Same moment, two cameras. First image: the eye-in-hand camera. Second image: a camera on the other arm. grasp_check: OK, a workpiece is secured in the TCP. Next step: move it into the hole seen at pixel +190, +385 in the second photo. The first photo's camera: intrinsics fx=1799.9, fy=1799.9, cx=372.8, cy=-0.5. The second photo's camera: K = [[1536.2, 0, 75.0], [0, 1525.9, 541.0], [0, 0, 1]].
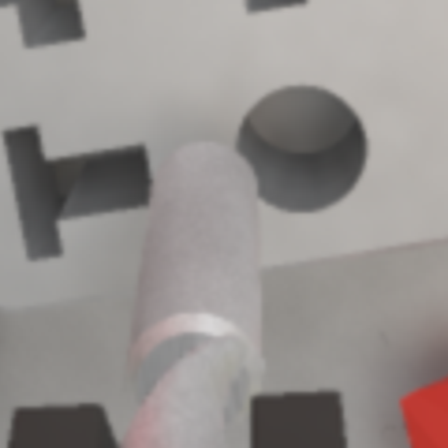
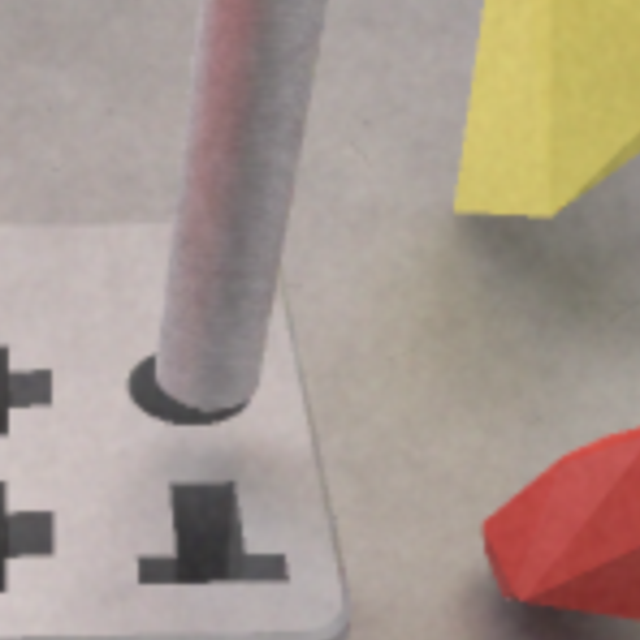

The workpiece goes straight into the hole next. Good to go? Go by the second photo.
No. Tilt the workpiece's rear end 3.6° left, pivoting on its leading end. Move the workpiece 1.6 mm left and 9.5 mm farther from the camera. Then guide it straight in.
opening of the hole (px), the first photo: (301,149)
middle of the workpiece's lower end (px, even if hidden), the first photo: (205,189)
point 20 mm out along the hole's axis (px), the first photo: (300,204)
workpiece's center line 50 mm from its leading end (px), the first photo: (190,422)
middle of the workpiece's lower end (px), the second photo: (205,384)
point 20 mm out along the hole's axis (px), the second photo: (200,226)
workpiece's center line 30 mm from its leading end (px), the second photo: (247,106)
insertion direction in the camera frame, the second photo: [0.00, 0.72, 0.70]
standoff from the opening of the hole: 7.8 mm
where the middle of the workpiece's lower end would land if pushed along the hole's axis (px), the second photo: (201,443)
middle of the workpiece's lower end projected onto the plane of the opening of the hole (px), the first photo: (209,168)
